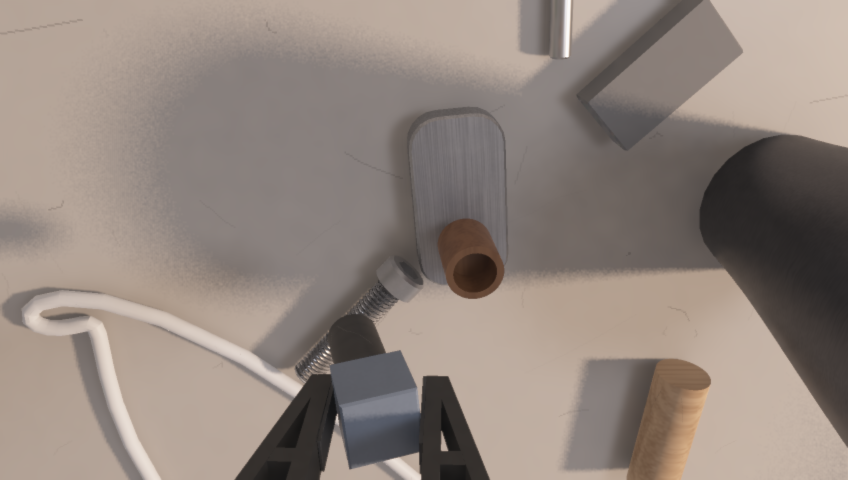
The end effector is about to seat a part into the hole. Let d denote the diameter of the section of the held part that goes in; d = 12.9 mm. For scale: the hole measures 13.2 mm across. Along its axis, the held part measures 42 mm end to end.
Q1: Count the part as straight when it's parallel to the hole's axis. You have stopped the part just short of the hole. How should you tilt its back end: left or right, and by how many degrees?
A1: Left, 10°
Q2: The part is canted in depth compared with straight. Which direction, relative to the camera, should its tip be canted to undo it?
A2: Toward the camera
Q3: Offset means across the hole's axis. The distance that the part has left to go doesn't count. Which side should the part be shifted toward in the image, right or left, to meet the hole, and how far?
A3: Right, 37 mm
